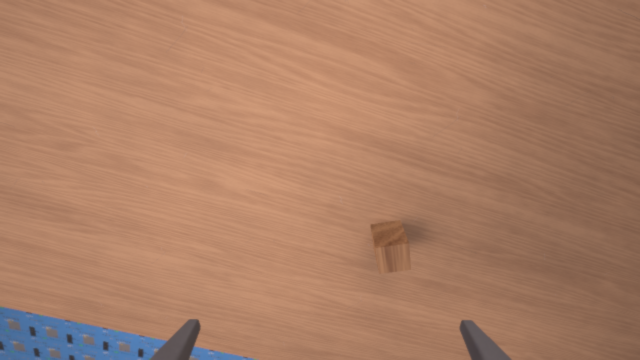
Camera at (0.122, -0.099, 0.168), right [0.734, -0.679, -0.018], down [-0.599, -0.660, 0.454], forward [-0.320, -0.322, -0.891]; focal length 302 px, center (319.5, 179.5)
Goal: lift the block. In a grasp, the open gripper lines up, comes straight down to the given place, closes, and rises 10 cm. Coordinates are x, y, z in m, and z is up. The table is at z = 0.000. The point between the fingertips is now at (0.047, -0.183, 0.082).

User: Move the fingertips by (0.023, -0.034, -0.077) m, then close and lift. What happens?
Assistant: It's held firmly, and lifts cleanly.

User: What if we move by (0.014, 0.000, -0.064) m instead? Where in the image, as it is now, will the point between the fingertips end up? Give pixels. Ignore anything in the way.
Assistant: (344, 219)

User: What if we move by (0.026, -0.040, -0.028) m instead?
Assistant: (417, 293)

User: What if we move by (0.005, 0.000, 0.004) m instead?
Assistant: (338, 327)

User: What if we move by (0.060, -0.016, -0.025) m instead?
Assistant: (450, 234)

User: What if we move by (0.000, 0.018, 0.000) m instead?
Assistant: (298, 300)

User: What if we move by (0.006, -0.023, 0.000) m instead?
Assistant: (373, 344)

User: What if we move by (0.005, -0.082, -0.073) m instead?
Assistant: (409, 288)

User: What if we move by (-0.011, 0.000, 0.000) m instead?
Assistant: (309, 335)
